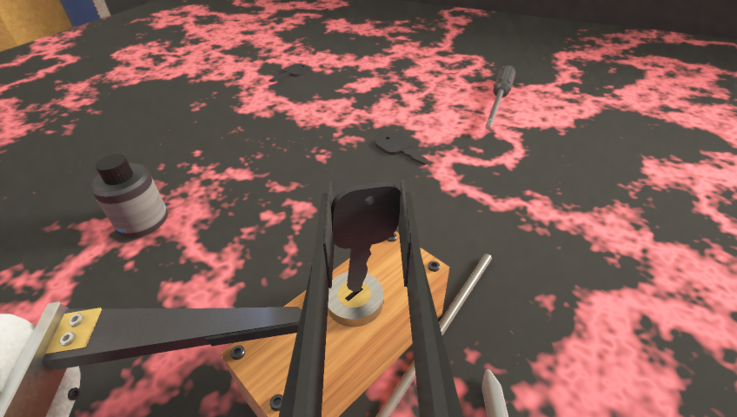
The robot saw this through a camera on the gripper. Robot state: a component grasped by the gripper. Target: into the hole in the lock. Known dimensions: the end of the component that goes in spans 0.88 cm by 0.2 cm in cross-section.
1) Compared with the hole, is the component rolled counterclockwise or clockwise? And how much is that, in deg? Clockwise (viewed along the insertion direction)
23 degrees clockwise
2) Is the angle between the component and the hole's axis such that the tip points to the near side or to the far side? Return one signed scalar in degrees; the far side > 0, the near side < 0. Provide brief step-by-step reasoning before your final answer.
Tip at (356, 289)
50 mm back along its center line: (368, 196)
If it were straight, that would be at (350, 204)
The difference has a component of 8.1 px to the far side
At about 1.79 px/mm, that's 8.1 / 1.79 = 4.5 mm
Its tail end leans asin(4.5 / 50) = 5° that way, so its tip points to the near side
Answer: -5
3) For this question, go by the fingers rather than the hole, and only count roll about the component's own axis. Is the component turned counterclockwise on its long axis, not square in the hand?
yes
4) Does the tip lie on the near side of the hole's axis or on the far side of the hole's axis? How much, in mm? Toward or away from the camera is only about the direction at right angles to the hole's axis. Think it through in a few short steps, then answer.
Tip at (356, 289), hole at (354, 293)
Gap along the axis ≈ 4.9 mm
Pushed straight in, it lands at (357, 296)
Its miss has a component of 3.1 px to the near side
Scale that way ≈ 1.83 px/mm
Offset = 3.1 / 1.83 = 1.7 mm
Answer: 1.7 mm to the near side
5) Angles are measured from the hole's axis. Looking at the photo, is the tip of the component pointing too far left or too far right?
It's pointing too far left.
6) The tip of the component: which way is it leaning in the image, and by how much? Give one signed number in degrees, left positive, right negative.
8°
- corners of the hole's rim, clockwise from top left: (344, 298), (359, 286), (363, 289), (348, 301)
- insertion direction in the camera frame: [0.03, 0.75, 0.67]
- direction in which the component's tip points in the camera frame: [-0.11, 0.81, 0.58]
